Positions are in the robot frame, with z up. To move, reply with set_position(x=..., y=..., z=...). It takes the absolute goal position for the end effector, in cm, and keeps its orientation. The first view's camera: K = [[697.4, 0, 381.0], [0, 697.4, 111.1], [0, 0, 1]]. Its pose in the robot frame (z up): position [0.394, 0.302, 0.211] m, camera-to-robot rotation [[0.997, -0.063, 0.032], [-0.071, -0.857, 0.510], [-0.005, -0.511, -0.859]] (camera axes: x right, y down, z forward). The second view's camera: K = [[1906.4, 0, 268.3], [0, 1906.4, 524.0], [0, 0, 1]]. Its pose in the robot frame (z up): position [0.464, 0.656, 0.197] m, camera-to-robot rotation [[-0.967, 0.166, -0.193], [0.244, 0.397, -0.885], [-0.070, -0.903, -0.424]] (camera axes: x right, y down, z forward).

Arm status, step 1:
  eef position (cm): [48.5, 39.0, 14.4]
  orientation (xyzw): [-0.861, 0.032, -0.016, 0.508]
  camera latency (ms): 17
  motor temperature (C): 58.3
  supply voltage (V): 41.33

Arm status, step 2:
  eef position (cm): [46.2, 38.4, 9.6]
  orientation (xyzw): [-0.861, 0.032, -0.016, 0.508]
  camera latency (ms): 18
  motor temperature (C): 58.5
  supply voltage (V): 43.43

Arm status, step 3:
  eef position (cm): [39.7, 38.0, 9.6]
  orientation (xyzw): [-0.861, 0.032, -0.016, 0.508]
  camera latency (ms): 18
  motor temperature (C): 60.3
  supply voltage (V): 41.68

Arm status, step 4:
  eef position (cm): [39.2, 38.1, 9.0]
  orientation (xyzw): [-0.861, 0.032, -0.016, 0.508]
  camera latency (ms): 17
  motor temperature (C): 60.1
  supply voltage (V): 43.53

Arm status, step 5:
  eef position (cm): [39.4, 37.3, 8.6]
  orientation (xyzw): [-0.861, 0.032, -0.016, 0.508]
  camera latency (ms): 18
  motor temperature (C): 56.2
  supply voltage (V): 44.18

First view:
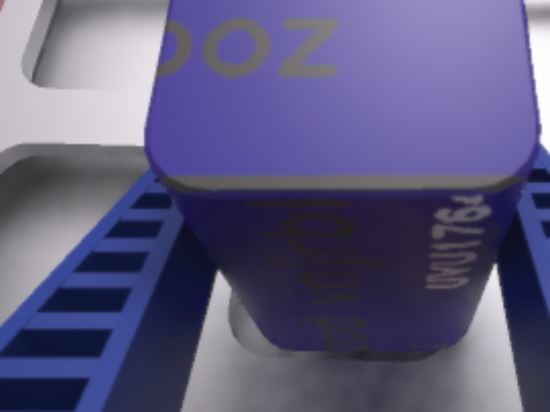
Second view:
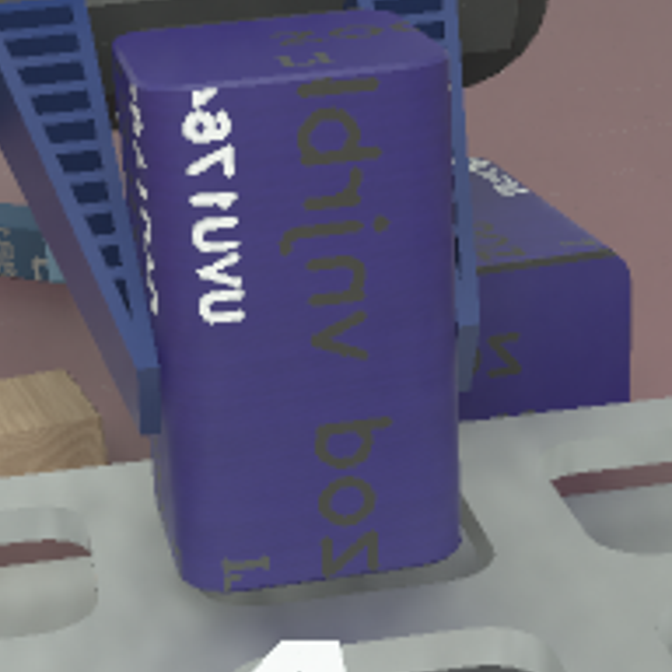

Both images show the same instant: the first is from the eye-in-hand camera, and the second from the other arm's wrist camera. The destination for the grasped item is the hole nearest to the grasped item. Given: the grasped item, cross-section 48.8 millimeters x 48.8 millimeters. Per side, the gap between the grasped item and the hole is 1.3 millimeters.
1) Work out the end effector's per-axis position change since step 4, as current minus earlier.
[0.2, -0.8, -0.4]

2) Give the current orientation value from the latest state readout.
[-0.861, 0.032, -0.016, 0.508]
